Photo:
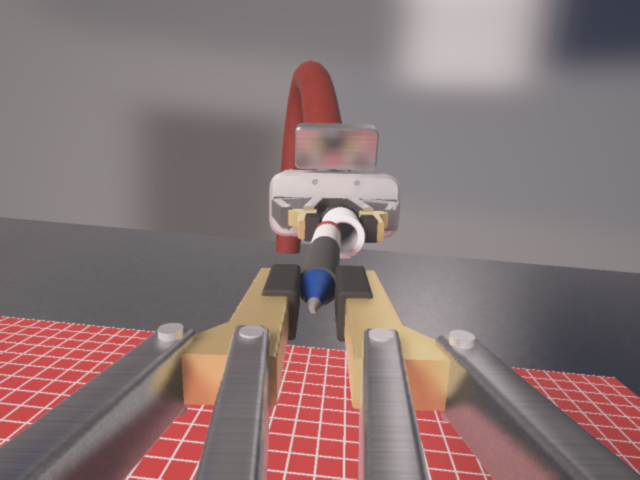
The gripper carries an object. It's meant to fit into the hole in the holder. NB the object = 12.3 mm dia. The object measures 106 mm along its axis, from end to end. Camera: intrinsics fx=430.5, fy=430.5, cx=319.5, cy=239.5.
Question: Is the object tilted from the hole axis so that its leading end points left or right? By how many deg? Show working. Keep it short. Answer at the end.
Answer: Leading end at (328, 232)
50 mm back along its center line: (323, 257)
If it were straight, that would be at (330, 256)
The difference has a component of 7.0 px left
At about 2.67 px/mm, that's 7.0 / 2.67 = 2.6 mm
Its back end leans asin(2.6 / 50) = 3° that way, so its leading end points right
So: right, 3 degrees
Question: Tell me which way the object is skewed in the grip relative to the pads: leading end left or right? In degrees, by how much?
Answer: right, 3 degrees
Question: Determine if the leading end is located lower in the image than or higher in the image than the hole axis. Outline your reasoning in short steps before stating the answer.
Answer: Leading end at (328, 232), hole at (343, 237)
Gap along the axis ≈ 8.8 mm
Pushed straight in, it lands at (327, 229)
Its miss has a component of 8.2 px up in the image
Scale that way ≈ 1.93 px/mm
Offset = 8.2 / 1.93 = 4.2 mm
So: higher
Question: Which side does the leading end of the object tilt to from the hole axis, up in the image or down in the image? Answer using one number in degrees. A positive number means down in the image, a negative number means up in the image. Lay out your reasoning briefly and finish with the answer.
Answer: Leading end at (328, 232)
50 mm back along its center line: (323, 257)
If it were straight, that would be at (330, 256)
The difference has a component of 0.3 px down in the image
At about 2.59 px/mm, that's 0.3 / 2.59 = 0.1 mm
Its back end leans asin(0.1 / 50) = 0° that way
So: 0
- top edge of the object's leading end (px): (328, 222)
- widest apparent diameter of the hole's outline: 30 px
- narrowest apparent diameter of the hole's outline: 29 px
